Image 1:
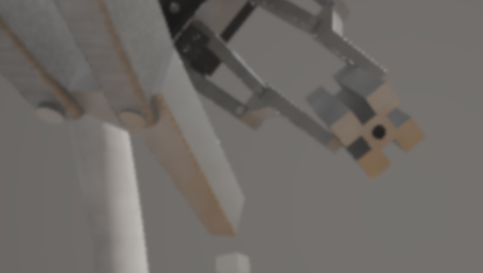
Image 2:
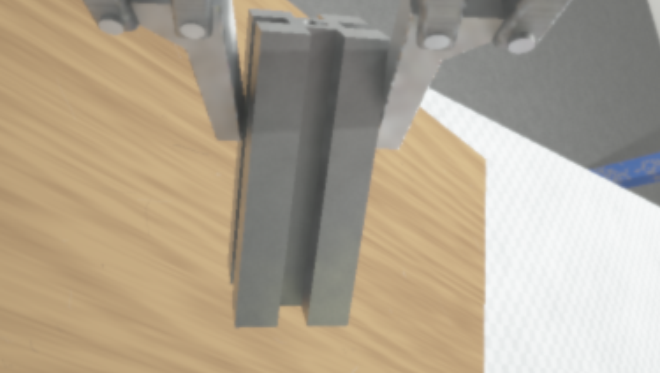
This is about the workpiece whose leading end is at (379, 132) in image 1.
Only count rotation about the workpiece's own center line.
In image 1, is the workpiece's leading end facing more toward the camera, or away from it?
Toward

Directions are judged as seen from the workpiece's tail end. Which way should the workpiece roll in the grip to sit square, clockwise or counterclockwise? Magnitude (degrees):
11° clockwise

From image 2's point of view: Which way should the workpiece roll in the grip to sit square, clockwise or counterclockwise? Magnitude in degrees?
11° clockwise

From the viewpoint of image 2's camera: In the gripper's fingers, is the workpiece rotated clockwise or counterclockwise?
Counterclockwise

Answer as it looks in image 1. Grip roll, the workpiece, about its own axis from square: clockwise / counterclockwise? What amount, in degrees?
11° clockwise
